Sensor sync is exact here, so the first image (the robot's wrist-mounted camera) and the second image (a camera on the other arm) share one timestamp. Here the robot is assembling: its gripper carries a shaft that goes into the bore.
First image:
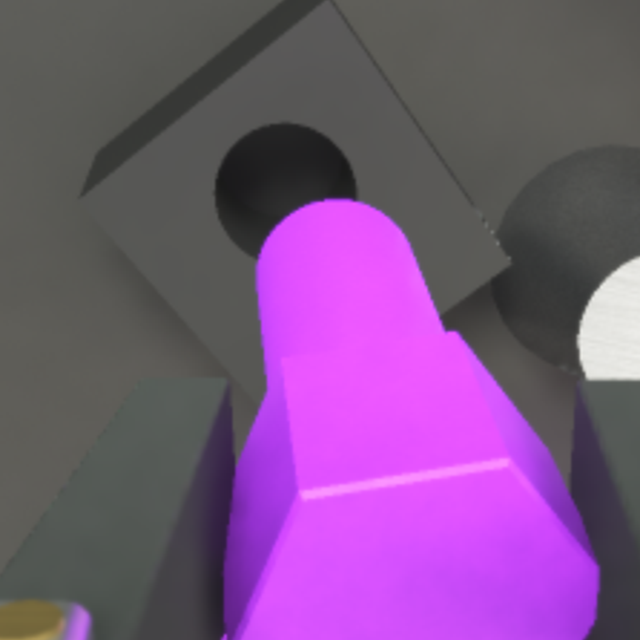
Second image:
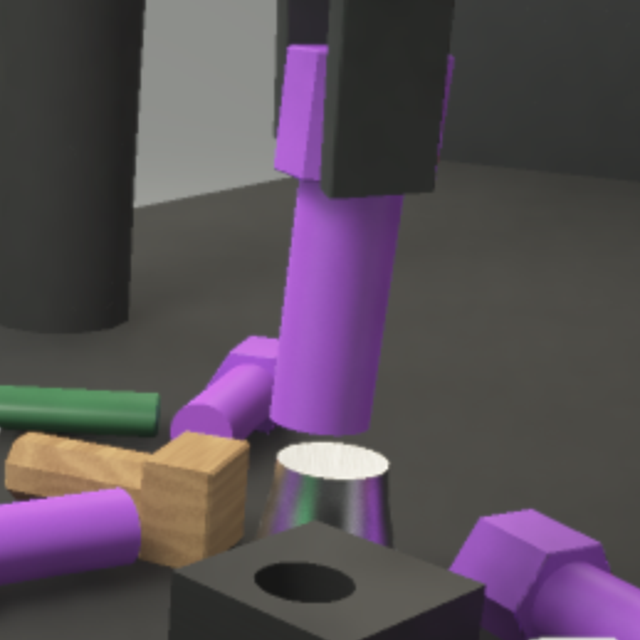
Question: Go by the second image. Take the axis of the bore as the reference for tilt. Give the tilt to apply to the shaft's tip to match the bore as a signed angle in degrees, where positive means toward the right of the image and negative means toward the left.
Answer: +2°
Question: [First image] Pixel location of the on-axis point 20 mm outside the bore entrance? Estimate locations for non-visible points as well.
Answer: (291, 233)
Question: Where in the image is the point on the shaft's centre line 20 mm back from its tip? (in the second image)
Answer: (331, 332)
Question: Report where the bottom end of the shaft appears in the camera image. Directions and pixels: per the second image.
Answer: (319, 420)
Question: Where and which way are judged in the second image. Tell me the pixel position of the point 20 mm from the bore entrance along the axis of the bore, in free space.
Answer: (311, 499)
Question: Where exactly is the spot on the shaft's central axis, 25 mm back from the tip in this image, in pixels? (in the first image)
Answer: (356, 356)
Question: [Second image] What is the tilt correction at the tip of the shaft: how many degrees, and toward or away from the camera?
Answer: 2° away from the camera
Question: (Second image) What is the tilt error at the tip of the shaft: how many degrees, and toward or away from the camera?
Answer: 2° toward the camera
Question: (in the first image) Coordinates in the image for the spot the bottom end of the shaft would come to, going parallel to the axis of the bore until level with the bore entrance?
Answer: (319, 205)
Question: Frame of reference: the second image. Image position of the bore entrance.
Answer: (304, 581)
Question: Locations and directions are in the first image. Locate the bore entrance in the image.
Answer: (286, 196)
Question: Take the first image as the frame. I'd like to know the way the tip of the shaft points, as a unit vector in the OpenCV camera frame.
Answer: [-0.14, -0.54, 0.83]
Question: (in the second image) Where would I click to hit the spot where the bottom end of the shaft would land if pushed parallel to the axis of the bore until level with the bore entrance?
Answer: (305, 572)
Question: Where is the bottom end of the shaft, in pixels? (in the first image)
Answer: (336, 279)
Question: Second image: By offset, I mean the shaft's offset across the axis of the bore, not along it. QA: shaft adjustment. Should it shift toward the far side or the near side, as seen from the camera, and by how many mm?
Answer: Near side, 5.5 mm
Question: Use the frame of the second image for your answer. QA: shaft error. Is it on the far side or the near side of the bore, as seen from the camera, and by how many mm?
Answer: Far side, 5.5 mm
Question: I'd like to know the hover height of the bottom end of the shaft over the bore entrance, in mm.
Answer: 36.6
